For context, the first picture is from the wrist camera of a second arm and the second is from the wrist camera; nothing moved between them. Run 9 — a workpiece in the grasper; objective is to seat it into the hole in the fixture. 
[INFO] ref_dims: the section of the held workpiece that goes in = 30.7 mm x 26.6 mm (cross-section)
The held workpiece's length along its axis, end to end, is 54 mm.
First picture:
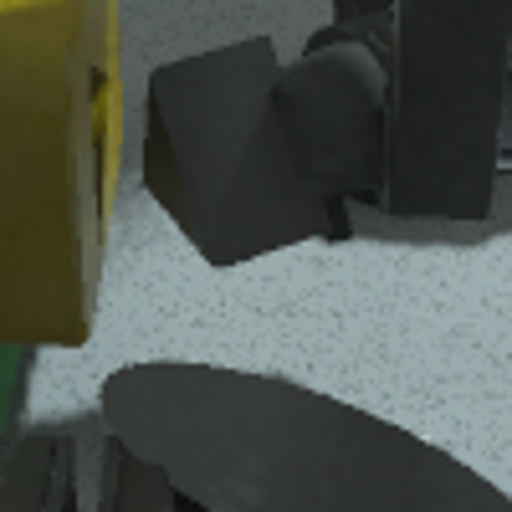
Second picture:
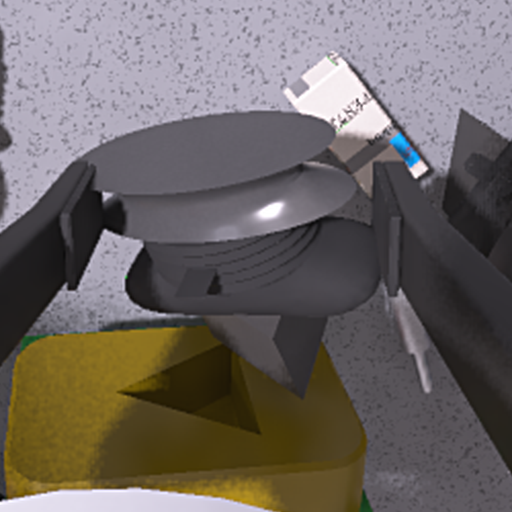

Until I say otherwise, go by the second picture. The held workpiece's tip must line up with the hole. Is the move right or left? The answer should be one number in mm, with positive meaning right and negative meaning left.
-18.0
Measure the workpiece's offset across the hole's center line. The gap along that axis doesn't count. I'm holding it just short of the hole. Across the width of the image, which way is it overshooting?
To the right.
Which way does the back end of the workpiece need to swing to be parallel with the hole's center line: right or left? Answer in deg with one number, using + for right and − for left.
22
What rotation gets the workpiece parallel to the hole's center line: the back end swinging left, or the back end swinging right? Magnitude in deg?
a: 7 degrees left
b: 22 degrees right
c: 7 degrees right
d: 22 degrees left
b
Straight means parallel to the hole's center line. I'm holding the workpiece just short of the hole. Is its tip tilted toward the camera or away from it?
Away from the camera.
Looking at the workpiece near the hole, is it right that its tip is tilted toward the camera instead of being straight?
No
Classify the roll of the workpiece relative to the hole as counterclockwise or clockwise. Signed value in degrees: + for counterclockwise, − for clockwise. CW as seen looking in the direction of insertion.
-32
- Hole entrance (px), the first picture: (99, 130)
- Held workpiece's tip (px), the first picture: (166, 175)
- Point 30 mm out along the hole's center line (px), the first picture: (285, 133)
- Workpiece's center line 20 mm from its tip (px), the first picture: (286, 136)
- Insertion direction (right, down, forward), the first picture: [-0.99, -0.03, 0.17]
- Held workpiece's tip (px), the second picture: (284, 342)
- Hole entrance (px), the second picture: (202, 385)
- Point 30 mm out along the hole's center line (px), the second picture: (205, 269)
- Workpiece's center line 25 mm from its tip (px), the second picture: (245, 261)
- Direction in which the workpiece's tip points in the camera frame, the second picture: [0.38, 0.80, 0.46]
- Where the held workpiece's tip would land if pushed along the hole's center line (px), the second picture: (282, 386)
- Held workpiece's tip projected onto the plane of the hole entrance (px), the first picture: (88, 174)
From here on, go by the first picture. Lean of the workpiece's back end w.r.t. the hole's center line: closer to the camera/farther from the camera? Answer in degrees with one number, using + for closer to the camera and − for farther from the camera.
-18
